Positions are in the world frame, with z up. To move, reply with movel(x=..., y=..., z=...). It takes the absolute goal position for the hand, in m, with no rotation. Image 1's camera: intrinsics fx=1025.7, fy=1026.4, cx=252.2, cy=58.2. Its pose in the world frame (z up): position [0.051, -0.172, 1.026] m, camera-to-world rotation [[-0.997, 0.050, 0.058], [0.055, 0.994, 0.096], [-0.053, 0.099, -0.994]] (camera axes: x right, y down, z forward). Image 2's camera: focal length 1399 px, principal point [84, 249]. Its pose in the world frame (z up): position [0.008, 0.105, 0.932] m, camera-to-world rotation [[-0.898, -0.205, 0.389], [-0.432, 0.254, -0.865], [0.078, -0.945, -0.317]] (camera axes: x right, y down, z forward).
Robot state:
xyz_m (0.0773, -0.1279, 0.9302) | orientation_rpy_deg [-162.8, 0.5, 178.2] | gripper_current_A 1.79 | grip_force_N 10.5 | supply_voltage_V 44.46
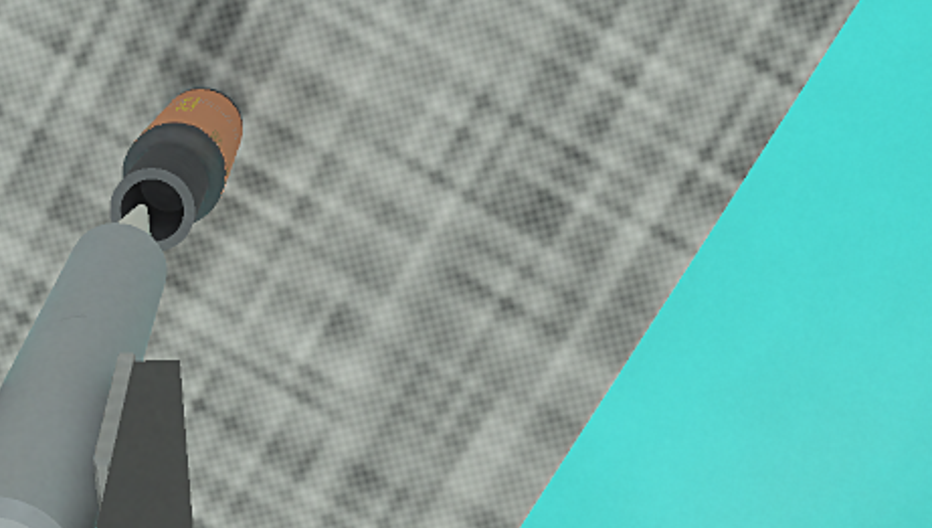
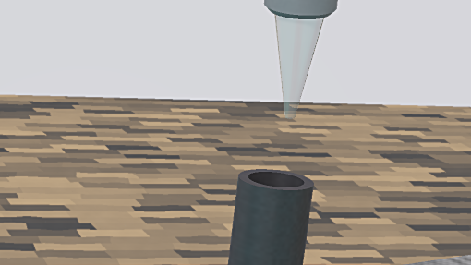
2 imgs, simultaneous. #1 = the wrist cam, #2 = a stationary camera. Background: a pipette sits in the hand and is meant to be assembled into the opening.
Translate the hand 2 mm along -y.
movel(x=0.0773, y=-0.1299, z=0.9302)

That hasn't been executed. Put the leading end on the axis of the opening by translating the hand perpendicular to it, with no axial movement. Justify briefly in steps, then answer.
Now at (0.0773, -0.1279, 0.9302)
Move by (0.0003, 0.0028, 0.0000)
x: 0.0773 + 0.0003 = 0.0776
y: -0.1279 + 0.0028 = -0.1251
z: 0.9302 + 0.0000 = 0.9302
Answer: movel(x=0.0776, y=-0.1251, z=0.9302)
